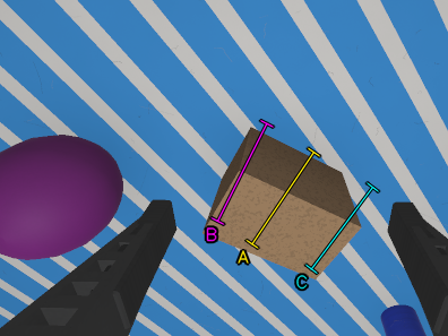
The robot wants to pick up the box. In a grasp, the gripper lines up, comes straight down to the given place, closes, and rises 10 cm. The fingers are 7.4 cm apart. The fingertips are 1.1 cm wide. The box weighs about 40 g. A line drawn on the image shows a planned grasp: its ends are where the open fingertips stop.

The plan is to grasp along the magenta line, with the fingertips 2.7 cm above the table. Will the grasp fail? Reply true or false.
false
